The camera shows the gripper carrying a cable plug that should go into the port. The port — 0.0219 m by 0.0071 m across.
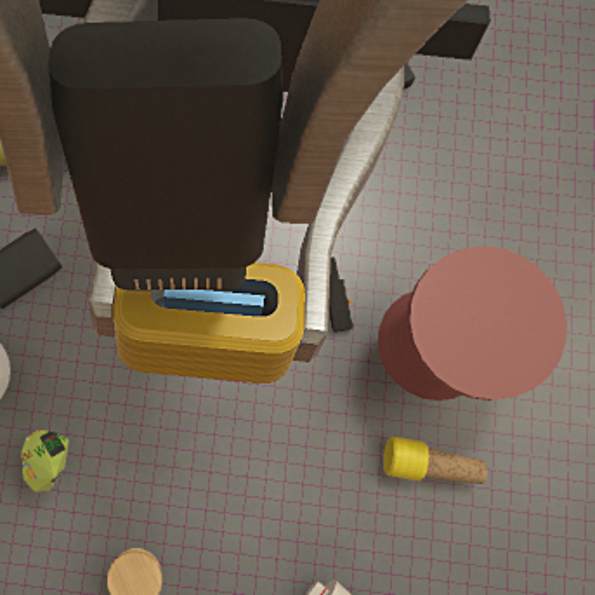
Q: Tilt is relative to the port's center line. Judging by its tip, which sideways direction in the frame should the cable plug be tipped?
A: Left
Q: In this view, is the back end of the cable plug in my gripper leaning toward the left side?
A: Yes
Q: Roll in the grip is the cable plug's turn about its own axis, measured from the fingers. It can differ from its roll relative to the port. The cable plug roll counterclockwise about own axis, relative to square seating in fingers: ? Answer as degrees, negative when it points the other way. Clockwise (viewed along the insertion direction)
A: 0
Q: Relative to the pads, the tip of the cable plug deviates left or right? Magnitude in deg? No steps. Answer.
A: Right, 5°
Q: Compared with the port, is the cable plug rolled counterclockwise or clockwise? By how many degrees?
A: Counterclockwise, 5°
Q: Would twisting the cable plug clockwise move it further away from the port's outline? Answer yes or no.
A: No
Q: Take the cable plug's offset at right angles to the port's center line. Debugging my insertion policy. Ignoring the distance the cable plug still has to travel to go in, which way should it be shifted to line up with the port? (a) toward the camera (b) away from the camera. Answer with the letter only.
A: b
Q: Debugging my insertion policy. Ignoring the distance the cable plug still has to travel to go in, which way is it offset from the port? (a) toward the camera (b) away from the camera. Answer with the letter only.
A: a
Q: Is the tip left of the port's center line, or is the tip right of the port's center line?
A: Left
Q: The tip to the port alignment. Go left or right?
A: Right
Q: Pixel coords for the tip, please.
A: (178, 272)
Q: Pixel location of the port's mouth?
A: (214, 294)
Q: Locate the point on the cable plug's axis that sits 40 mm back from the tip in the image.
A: (167, 98)
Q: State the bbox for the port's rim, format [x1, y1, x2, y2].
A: [151, 271, 278, 316]
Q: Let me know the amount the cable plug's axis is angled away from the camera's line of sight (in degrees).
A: 29°
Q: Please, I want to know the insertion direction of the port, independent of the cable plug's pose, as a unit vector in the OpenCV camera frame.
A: [-0.01, 0.44, 0.90]
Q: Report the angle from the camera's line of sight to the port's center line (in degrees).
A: 28°
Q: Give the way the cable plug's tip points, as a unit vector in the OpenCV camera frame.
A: [0.05, 0.44, 0.89]
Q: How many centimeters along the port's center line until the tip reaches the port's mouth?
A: 0.83 cm
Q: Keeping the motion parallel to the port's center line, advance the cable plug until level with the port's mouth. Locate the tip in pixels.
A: (177, 295)
